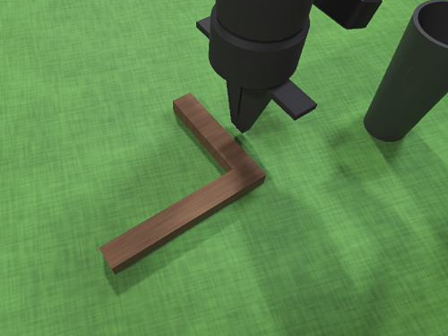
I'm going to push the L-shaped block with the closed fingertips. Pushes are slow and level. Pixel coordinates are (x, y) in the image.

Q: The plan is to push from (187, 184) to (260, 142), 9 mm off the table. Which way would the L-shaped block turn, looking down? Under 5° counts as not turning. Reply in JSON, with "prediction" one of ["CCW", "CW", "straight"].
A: {"prediction": "straight"}
